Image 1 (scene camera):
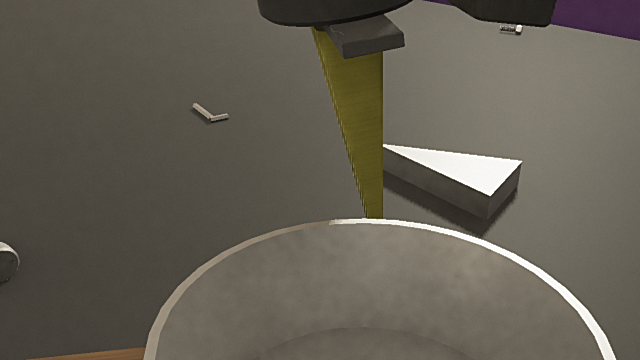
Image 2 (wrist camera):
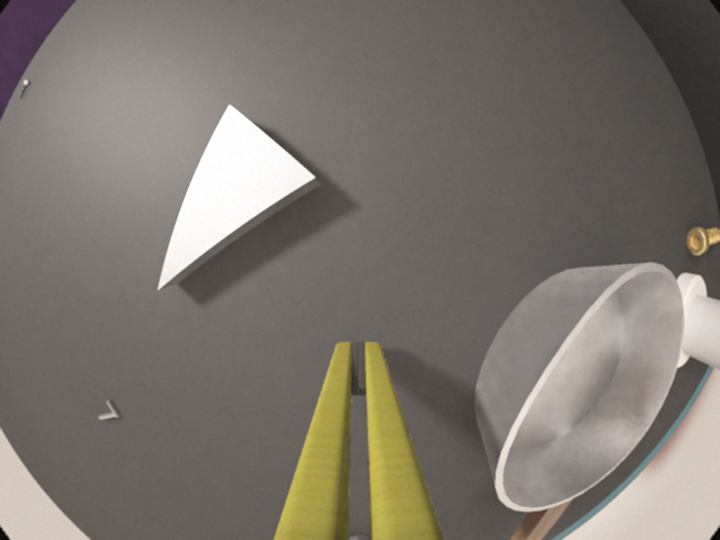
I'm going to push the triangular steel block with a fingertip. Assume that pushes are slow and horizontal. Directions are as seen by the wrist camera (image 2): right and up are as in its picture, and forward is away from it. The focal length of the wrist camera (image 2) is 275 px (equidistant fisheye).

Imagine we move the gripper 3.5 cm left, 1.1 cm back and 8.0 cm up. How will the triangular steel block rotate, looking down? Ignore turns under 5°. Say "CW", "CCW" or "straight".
CCW

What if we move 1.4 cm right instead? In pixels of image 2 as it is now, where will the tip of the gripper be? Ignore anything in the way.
[390, 345]

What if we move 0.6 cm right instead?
[372, 345]
